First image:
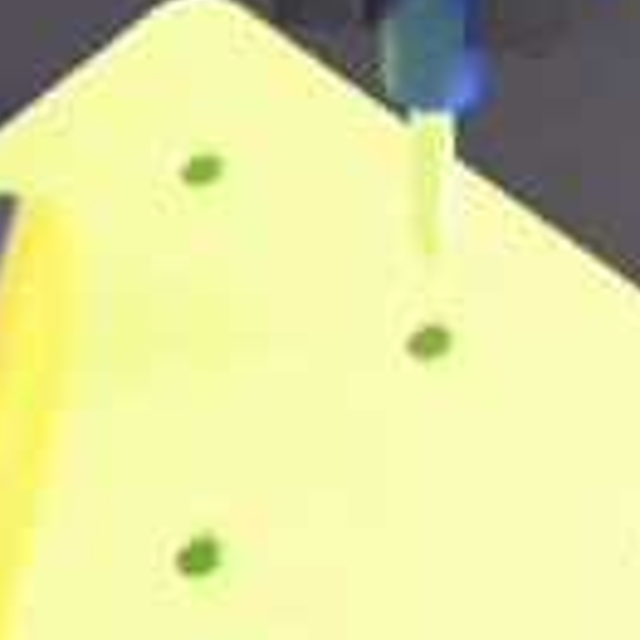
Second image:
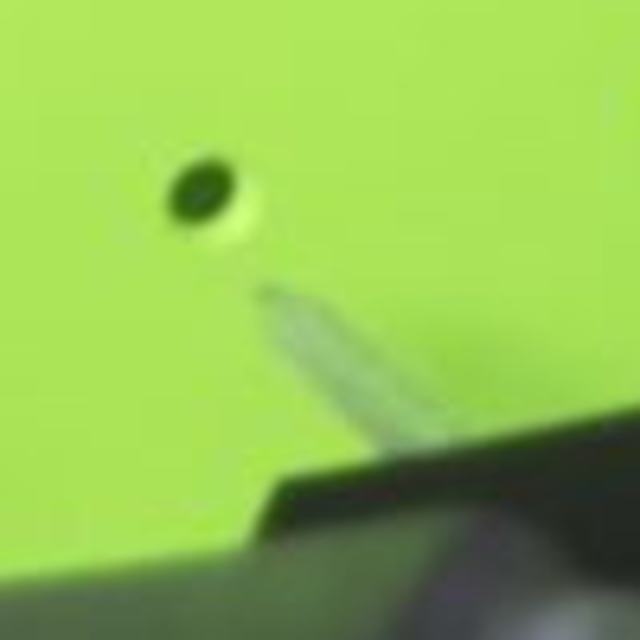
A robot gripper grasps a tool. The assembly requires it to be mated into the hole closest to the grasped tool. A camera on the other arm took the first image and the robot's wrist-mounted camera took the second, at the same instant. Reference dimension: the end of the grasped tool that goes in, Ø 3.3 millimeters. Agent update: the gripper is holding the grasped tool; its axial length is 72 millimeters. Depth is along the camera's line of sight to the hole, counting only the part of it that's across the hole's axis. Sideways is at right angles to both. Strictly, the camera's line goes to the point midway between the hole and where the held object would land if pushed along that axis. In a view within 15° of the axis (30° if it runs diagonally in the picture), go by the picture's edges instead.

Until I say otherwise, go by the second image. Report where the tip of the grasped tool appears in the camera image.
[256, 285]
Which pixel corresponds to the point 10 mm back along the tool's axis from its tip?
[346, 372]
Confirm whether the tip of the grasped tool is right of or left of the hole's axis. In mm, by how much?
Left, 1.5 mm
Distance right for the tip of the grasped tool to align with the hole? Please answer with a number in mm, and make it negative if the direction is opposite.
+1.5
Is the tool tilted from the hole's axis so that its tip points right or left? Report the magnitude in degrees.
0.0°
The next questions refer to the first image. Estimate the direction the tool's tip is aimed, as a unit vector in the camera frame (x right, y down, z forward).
[-0.04, 0.68, 0.73]
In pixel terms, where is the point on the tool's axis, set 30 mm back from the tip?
[432, 37]
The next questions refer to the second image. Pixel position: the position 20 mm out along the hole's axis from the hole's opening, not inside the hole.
[387, 365]
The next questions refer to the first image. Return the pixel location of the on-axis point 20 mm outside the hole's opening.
[427, 198]
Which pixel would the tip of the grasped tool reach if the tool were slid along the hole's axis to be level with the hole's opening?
[427, 324]
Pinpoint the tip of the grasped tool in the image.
[428, 267]
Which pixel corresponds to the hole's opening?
[424, 338]
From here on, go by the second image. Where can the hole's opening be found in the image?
[212, 201]
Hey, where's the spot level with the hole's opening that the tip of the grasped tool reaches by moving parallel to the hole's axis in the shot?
[190, 219]
